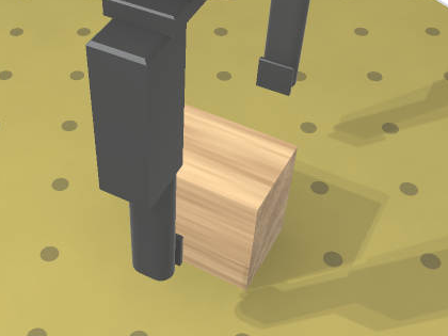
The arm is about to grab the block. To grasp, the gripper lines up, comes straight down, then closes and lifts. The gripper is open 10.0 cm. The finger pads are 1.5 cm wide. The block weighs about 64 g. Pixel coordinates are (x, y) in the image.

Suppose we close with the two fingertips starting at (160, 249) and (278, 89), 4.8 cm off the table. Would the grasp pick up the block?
Yes
